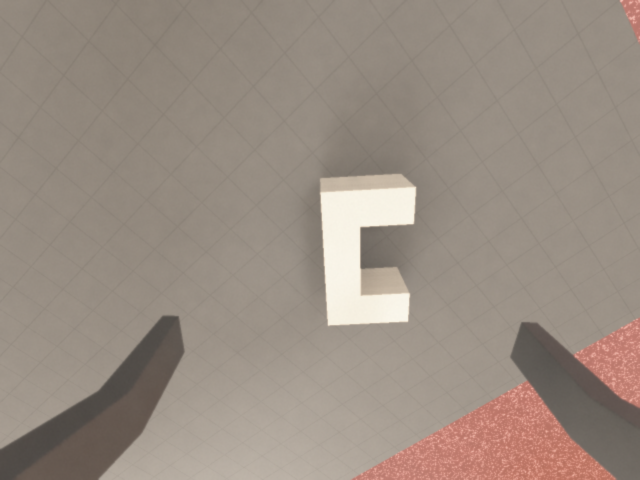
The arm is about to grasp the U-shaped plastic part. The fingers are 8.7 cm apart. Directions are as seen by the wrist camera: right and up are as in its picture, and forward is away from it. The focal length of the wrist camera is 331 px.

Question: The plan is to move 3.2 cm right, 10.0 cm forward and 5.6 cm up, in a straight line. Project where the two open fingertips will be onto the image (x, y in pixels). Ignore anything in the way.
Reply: (313, 182) and (467, 186)

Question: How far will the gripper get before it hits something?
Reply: About 10.9 cm
